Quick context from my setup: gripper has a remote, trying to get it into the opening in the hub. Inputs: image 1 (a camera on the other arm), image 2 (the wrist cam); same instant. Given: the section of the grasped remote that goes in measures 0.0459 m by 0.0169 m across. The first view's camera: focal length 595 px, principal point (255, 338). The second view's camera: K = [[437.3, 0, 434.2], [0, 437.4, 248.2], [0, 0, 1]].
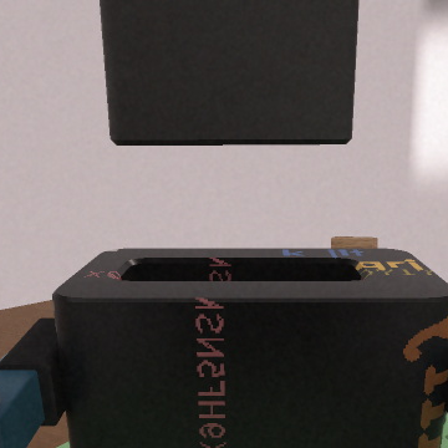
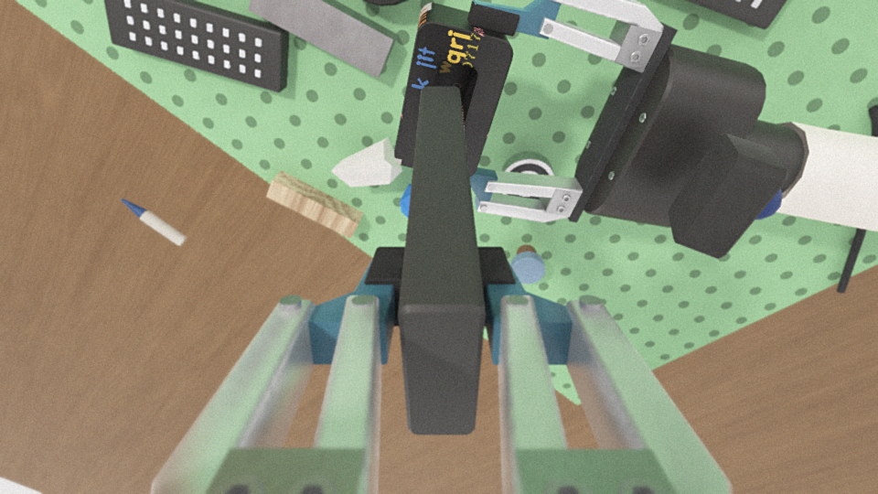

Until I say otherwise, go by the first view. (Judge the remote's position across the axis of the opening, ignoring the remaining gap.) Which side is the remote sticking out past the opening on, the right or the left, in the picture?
left
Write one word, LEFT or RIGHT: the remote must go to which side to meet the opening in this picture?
RIGHT
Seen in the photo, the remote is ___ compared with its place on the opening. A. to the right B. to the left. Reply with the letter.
B
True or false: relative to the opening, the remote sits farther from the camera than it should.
True
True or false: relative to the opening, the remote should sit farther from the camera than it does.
False
